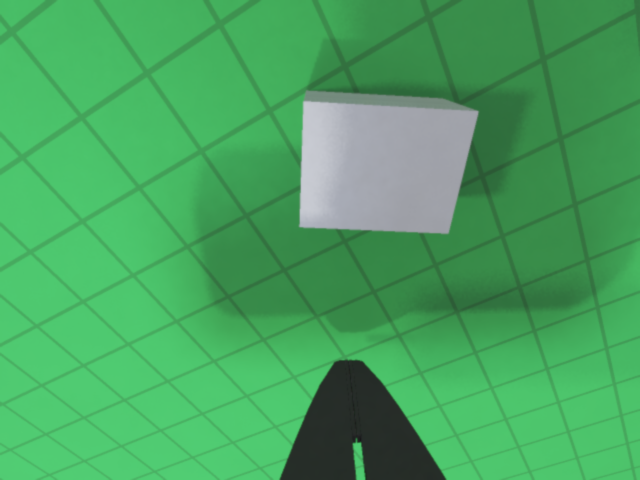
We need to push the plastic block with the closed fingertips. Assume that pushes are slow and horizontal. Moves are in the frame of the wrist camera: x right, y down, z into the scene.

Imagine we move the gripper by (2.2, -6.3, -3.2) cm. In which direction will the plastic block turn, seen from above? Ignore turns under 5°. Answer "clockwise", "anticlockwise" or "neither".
anticlockwise

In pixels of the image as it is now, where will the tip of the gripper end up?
(434, 185)

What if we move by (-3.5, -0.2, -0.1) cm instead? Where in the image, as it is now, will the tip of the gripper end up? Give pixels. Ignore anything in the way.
(256, 358)

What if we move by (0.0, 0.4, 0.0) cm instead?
(348, 373)
